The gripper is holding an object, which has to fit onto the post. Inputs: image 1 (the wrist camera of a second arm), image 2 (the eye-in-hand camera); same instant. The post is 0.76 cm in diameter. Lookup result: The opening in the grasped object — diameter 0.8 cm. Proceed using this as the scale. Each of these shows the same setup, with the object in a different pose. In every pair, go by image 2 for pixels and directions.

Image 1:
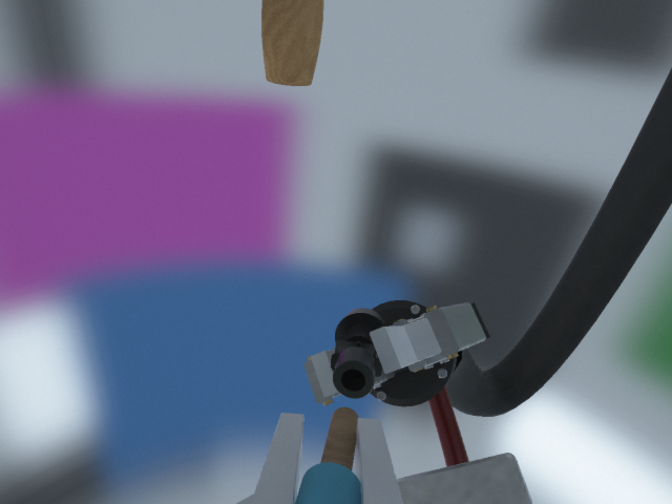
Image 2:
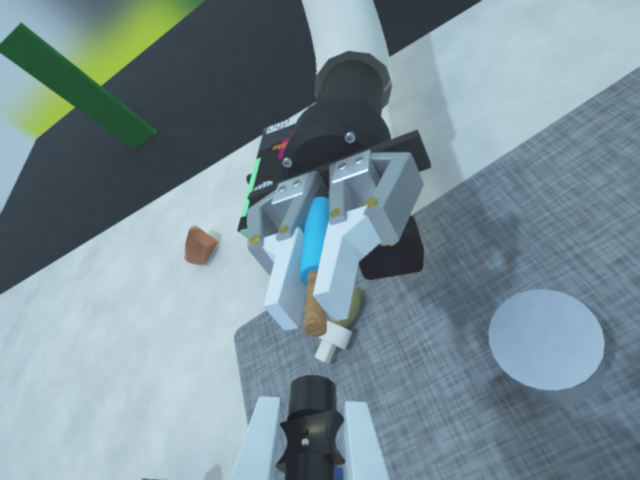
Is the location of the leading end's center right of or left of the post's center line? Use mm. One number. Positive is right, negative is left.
0.0
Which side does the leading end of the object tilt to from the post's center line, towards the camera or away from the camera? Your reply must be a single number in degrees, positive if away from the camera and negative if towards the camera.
0
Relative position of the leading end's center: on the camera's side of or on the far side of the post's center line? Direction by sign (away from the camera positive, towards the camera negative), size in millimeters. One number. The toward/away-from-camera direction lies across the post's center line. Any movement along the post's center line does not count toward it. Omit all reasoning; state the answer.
0.0
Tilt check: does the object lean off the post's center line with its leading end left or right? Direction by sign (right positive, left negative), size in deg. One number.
0
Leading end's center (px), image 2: [313, 387]

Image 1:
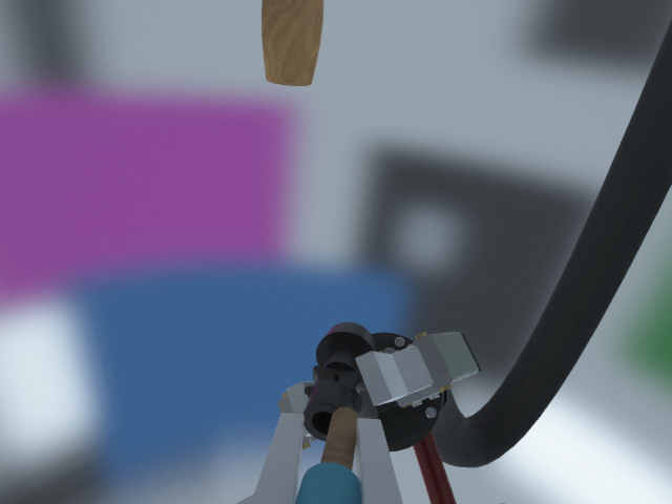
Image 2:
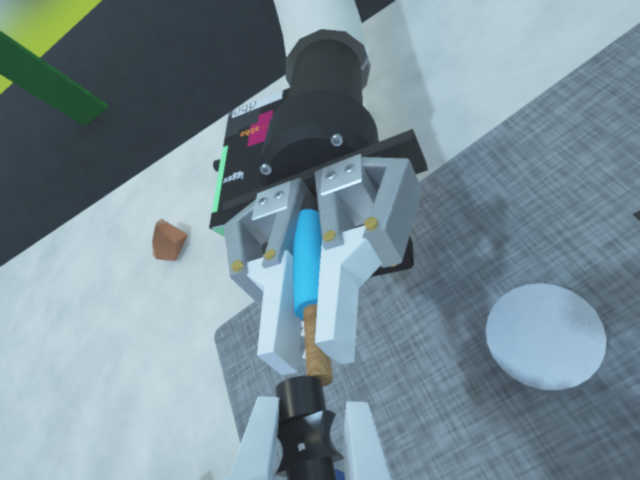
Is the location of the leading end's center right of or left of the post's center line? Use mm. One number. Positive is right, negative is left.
-6.4
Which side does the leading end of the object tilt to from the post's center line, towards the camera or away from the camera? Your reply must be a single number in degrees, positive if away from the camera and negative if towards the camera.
-5
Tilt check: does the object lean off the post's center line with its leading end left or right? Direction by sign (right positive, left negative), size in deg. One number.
-6
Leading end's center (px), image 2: [298, 385]
